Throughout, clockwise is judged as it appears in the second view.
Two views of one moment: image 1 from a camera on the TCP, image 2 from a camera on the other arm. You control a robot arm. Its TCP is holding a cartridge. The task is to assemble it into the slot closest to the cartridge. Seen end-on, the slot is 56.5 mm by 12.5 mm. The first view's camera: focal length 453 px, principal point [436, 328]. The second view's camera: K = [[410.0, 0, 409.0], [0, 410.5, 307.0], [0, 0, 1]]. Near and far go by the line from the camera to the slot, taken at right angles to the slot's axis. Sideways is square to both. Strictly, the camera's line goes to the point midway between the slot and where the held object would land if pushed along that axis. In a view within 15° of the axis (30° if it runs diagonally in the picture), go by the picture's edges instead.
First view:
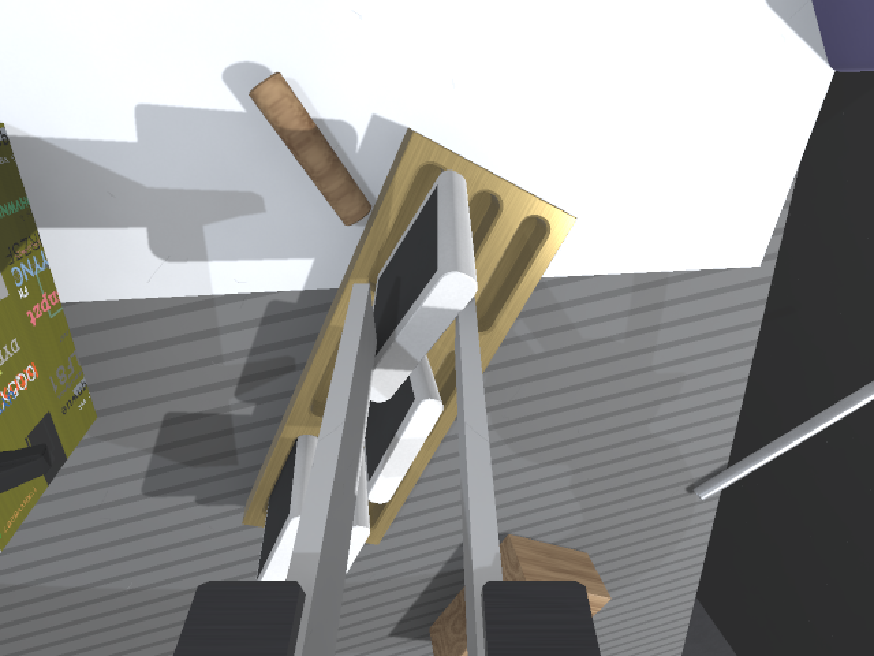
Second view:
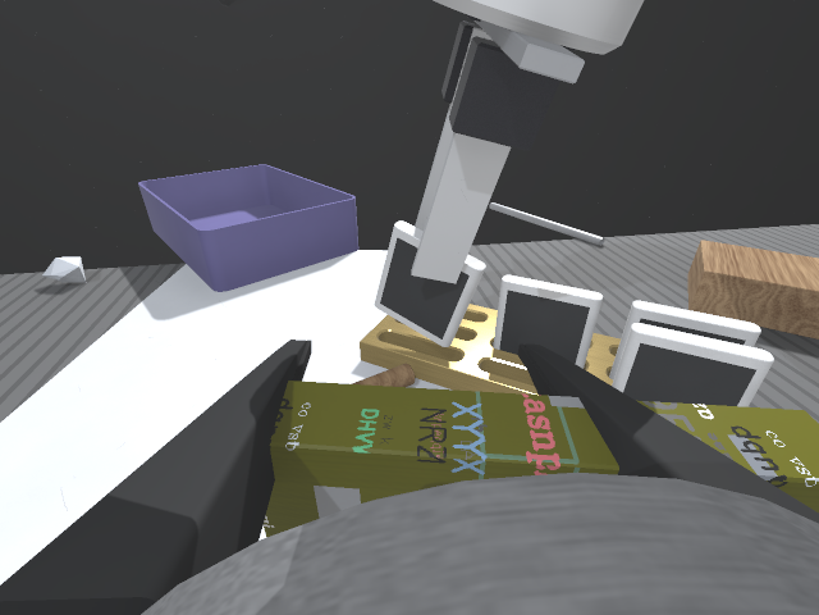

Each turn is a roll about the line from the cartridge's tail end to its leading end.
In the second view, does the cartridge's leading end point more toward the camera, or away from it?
Away

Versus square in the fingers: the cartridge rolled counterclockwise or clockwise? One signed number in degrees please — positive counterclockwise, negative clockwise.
-31

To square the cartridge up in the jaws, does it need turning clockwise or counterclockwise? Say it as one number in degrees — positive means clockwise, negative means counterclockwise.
-31
